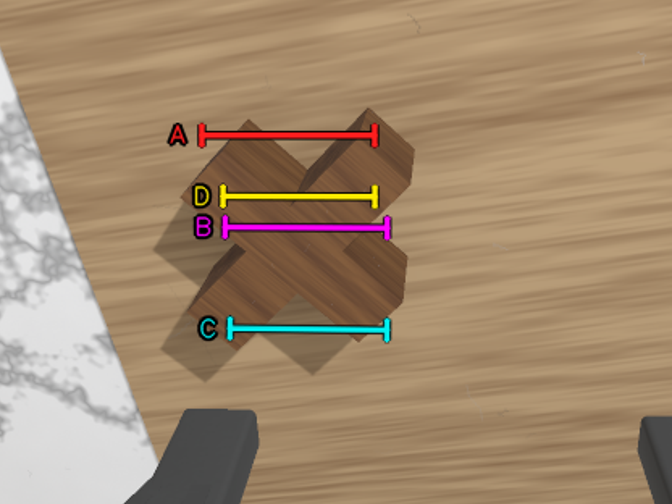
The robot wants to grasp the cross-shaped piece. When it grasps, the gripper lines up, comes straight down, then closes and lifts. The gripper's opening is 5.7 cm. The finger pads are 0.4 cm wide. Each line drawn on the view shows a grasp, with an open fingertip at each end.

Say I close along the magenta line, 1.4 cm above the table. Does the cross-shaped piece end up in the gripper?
Yes
